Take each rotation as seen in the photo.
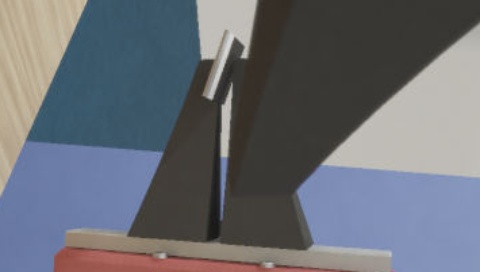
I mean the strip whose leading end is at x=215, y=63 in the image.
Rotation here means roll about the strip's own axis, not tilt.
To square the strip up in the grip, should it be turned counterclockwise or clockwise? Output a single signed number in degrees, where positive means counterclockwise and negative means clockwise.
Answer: +17

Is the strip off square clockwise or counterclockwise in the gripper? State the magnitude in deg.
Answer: Clockwise, 17°
